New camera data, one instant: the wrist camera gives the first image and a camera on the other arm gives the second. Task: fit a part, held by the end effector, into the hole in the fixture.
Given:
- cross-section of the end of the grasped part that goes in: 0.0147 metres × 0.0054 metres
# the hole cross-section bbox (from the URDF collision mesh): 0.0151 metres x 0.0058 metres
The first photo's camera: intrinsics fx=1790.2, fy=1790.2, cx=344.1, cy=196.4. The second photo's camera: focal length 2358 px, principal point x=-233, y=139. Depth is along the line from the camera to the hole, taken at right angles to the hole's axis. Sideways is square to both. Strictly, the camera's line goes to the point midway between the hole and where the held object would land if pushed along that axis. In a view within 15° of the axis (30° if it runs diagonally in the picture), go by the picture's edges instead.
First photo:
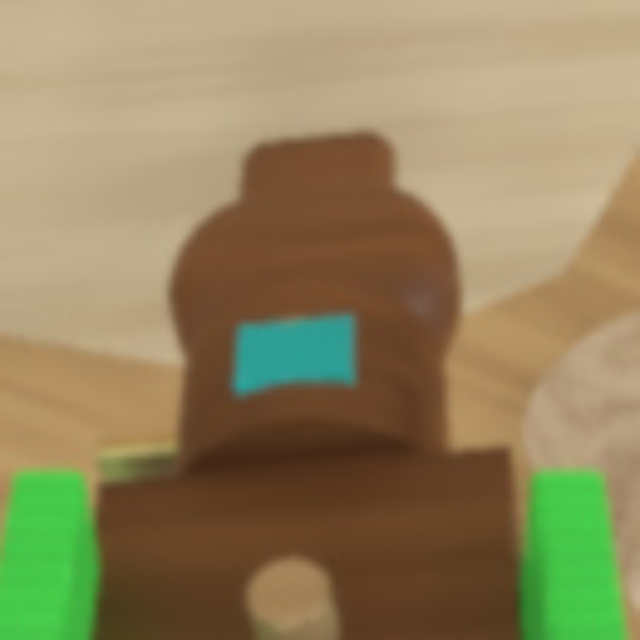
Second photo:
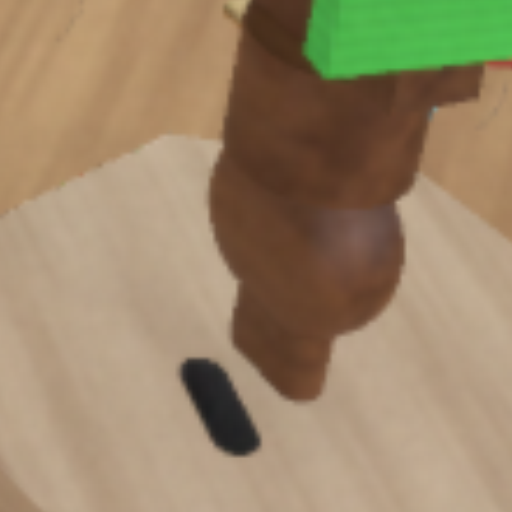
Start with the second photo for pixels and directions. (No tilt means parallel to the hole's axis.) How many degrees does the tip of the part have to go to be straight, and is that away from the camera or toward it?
7°, away from the camera
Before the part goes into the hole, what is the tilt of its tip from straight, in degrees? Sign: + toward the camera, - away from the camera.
+7°
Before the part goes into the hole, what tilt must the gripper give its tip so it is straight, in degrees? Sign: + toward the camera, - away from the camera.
-7°
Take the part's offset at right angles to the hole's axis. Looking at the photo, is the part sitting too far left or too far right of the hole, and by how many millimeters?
Too far right, 4.4 mm
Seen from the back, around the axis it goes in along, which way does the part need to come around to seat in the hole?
Clockwise
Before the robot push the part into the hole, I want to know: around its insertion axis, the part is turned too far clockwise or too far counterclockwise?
Too far counterclockwise
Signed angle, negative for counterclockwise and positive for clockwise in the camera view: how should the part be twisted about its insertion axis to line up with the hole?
8°
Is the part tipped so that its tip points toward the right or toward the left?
Its tip points toward the right.
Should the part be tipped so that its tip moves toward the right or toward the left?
Its tip should move toward the left.
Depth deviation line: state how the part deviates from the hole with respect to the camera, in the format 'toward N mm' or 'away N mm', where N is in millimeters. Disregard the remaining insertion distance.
away 3.8 mm
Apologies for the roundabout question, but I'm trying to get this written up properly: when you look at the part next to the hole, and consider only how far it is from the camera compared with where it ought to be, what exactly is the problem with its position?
It's too far from the camera
